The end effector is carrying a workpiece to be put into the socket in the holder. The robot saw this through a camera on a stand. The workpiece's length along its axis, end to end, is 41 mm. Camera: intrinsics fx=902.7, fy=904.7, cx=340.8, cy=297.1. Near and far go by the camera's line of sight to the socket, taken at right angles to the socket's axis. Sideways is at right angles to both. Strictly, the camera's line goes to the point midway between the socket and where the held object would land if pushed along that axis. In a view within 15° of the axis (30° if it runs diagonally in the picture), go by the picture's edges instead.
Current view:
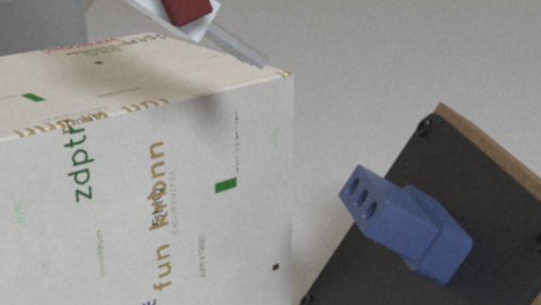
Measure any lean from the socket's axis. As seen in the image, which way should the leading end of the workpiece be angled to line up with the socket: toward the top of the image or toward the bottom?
top

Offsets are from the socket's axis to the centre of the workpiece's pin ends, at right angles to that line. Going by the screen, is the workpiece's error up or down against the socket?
The error is up on the screen.

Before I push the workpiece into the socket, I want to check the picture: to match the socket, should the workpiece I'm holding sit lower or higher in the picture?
lower
